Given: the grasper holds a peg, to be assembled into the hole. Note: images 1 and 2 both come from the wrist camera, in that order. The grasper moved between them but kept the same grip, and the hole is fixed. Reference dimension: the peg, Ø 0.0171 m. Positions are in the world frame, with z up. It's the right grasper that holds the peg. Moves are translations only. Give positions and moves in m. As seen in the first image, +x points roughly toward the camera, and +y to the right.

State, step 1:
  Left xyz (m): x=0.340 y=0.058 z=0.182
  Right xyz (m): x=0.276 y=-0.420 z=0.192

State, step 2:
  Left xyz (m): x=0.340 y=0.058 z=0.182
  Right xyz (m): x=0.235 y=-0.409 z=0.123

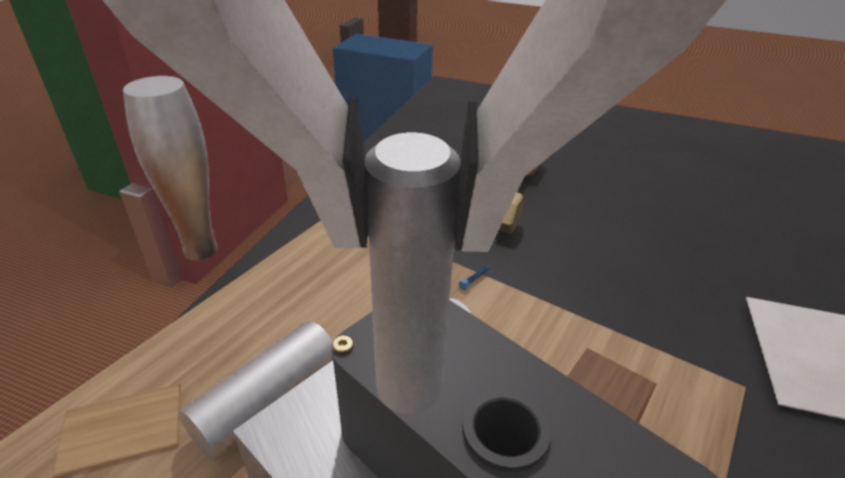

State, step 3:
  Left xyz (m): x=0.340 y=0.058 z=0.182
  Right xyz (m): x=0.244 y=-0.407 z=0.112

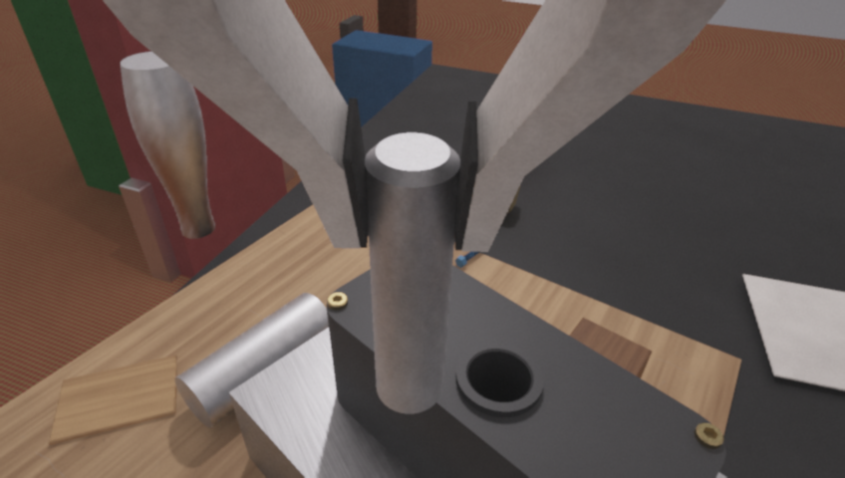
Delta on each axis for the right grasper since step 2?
x=0.009 y=0.002 z=-0.011
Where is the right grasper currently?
x=0.244 y=-0.407 z=0.112
